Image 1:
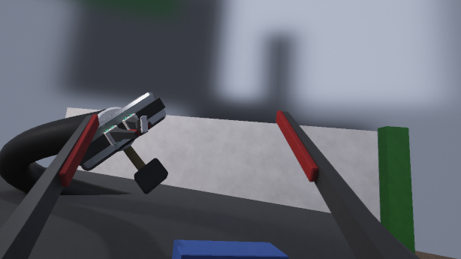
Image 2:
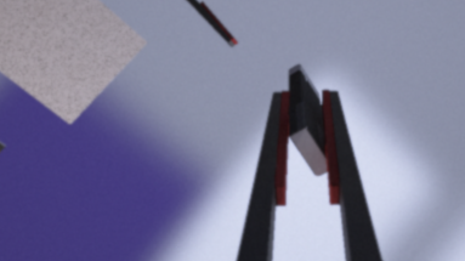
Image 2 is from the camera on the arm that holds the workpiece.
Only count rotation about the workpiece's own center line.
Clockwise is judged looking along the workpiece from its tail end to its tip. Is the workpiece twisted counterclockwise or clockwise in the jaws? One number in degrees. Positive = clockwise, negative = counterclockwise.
-29

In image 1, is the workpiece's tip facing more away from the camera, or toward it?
toward

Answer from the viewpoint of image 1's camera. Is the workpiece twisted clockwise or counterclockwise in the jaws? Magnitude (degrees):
clockwise, 29 deg
